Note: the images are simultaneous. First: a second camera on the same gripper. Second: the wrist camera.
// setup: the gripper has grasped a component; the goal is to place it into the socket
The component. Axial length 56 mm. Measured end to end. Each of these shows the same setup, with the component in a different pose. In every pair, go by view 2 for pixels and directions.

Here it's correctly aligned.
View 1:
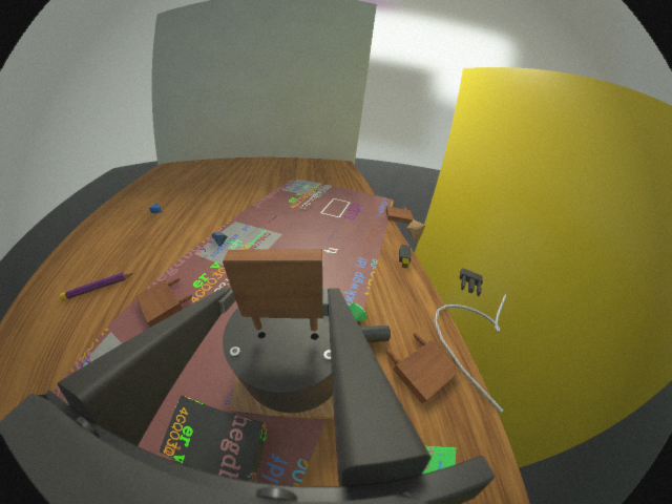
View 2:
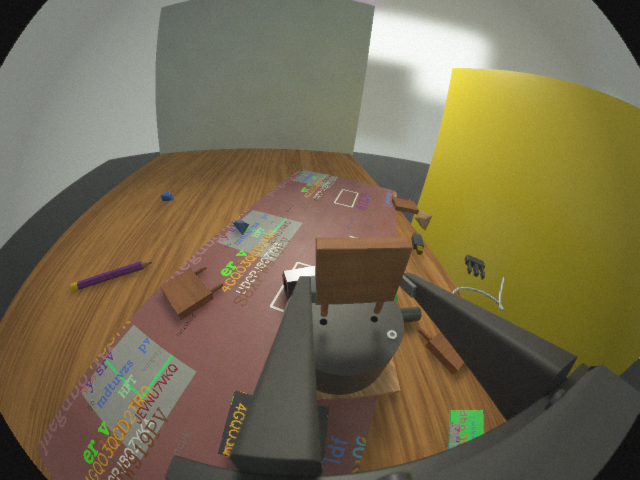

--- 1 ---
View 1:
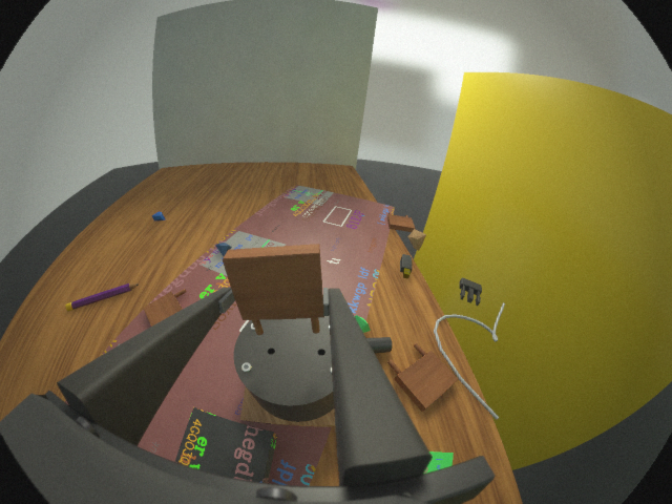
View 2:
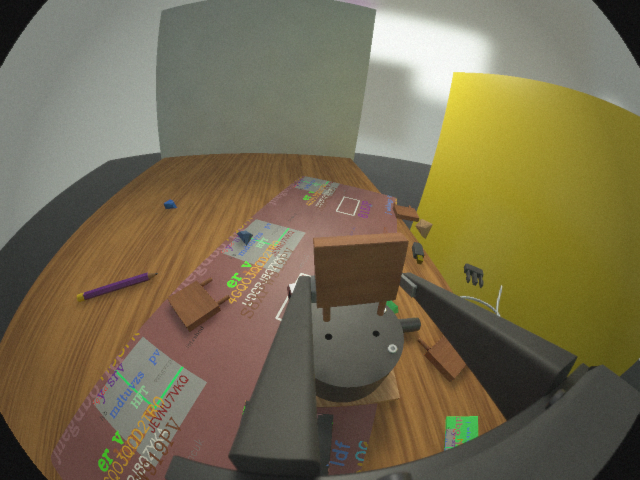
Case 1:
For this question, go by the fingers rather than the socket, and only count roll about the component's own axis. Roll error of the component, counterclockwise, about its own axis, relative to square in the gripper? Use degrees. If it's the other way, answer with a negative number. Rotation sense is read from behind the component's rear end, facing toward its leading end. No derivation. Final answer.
2
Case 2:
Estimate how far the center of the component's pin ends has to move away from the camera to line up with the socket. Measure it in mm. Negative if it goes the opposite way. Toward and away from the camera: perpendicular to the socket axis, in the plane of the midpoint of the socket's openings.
1
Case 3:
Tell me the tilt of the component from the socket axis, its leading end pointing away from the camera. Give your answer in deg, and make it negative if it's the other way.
-5
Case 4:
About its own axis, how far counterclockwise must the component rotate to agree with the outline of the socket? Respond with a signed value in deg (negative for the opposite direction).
-2

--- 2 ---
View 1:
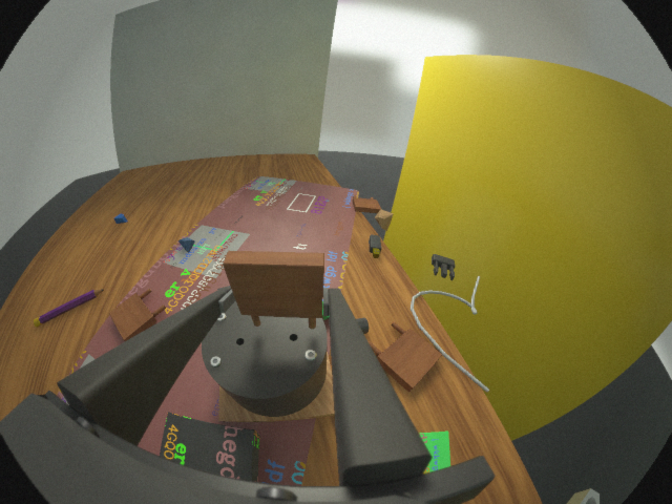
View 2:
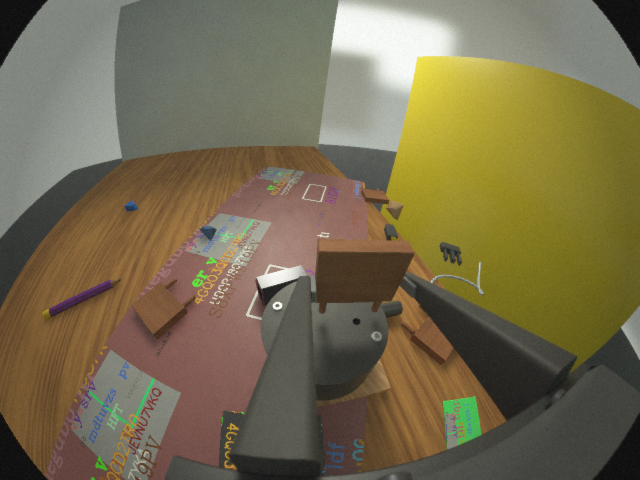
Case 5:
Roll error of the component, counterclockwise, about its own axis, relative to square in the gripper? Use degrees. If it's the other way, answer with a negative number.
0
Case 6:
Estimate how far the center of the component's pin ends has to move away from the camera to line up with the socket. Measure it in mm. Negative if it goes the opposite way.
-10
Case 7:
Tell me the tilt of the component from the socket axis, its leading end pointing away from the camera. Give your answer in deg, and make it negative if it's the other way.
2
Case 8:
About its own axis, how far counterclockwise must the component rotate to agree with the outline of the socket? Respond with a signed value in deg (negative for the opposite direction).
9

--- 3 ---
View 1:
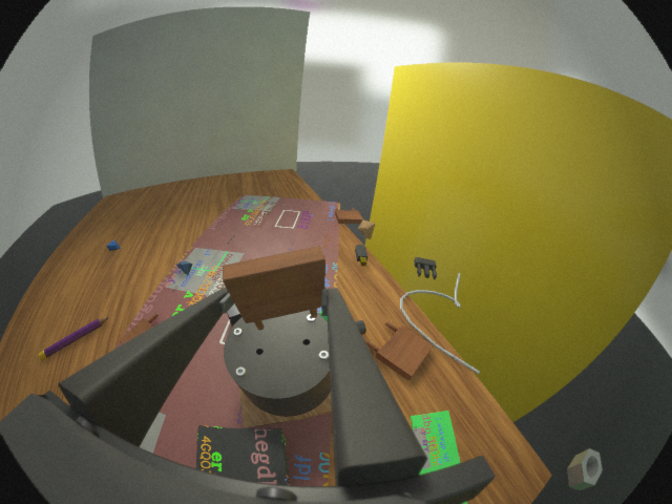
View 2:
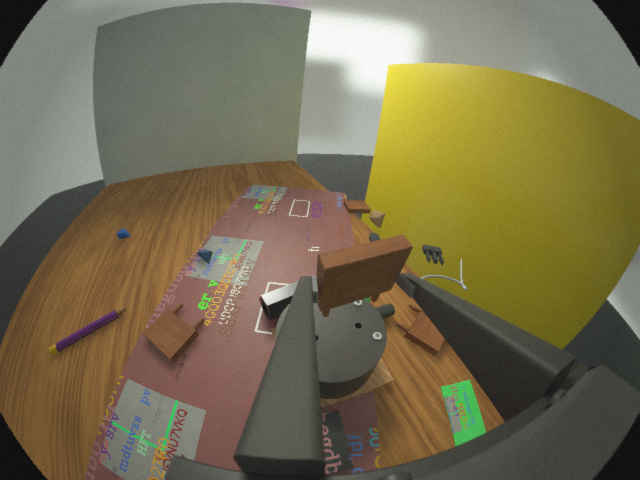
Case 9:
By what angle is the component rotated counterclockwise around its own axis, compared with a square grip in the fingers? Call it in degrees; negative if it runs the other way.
16
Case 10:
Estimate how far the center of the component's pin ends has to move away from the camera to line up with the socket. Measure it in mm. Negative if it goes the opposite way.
-3
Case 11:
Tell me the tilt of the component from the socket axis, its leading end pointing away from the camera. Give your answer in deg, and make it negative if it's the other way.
10
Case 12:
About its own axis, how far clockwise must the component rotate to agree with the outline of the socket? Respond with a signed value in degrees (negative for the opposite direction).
0

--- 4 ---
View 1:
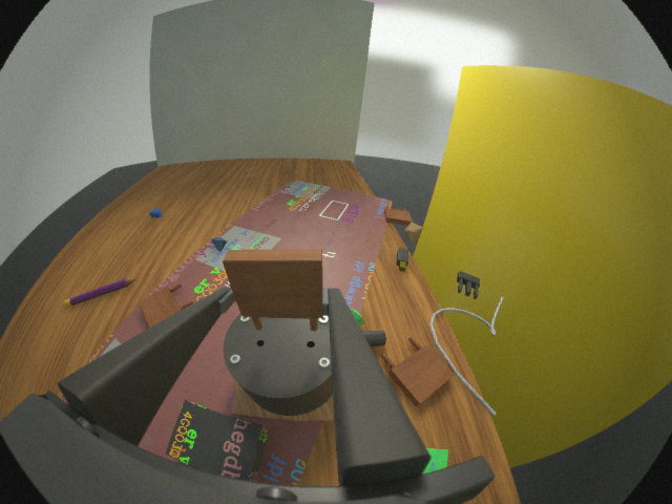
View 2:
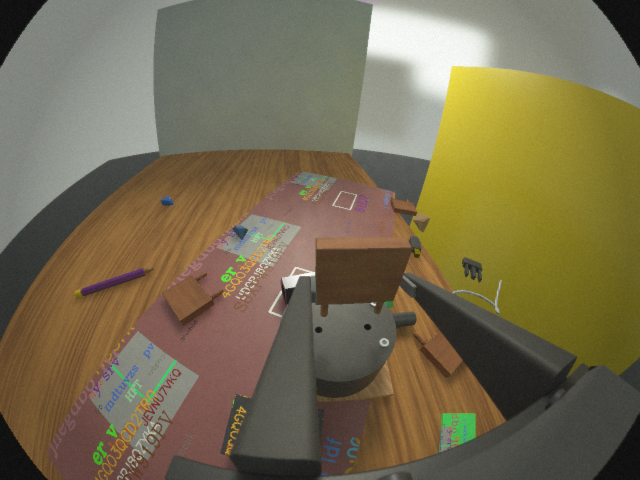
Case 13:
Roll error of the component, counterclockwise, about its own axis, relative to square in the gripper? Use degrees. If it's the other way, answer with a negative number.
0
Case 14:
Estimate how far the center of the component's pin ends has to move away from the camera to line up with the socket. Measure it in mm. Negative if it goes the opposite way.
-1
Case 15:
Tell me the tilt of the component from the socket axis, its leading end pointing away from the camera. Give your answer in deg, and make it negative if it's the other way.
-1
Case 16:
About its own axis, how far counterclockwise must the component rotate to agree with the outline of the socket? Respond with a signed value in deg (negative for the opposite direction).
0

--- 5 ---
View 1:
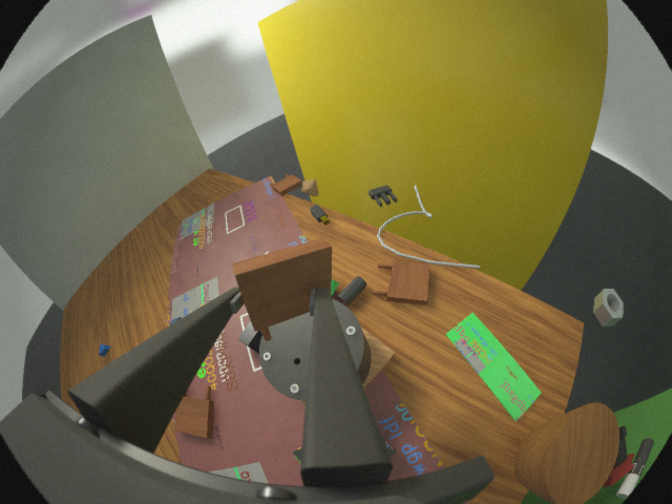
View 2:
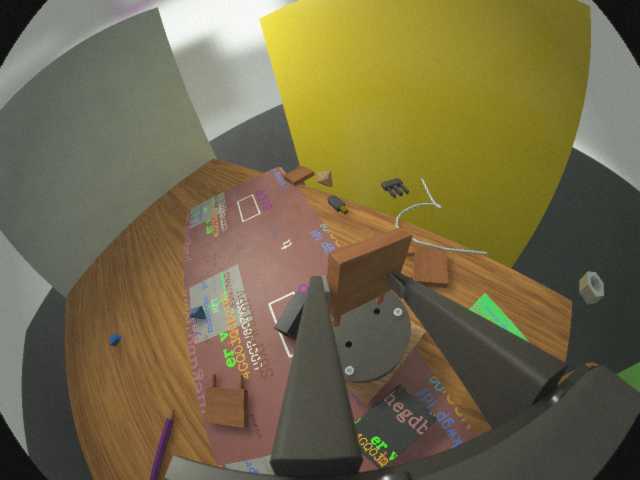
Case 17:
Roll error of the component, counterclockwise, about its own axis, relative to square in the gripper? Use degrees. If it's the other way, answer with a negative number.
27
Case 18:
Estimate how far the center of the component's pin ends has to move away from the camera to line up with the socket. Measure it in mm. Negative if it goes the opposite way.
0
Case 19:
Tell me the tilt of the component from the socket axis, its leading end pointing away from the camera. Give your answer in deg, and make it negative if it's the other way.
-13
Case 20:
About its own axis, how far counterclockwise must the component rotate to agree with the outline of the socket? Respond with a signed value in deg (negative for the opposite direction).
15
